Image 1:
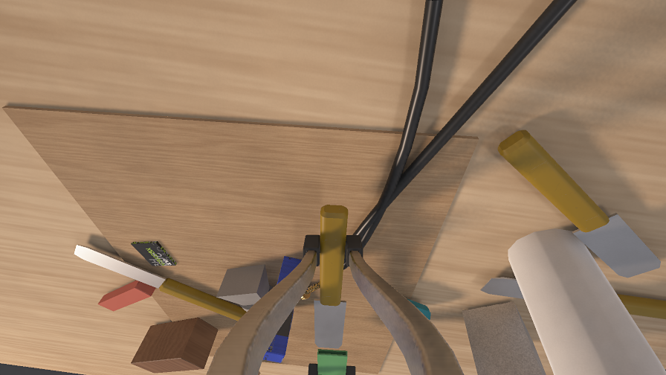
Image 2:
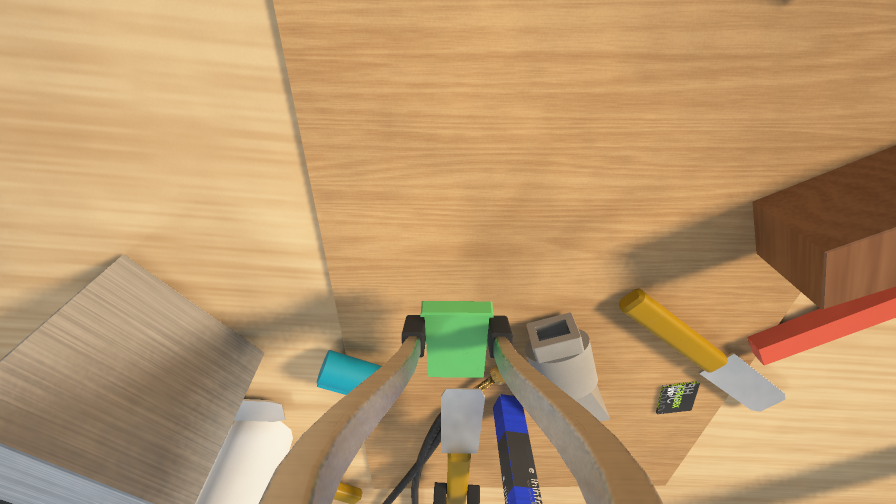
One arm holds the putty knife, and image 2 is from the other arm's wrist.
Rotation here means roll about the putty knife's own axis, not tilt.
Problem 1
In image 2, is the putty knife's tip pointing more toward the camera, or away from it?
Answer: Toward

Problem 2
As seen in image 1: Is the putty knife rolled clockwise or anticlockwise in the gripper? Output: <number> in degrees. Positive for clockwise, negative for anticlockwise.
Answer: 3
